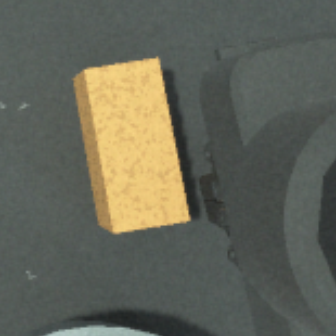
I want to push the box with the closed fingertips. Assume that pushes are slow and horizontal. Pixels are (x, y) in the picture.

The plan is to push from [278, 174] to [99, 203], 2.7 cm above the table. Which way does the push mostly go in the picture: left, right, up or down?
left

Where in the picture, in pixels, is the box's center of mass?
[127, 144]

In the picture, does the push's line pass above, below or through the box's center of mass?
Below it

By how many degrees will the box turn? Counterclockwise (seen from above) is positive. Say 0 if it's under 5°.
-54
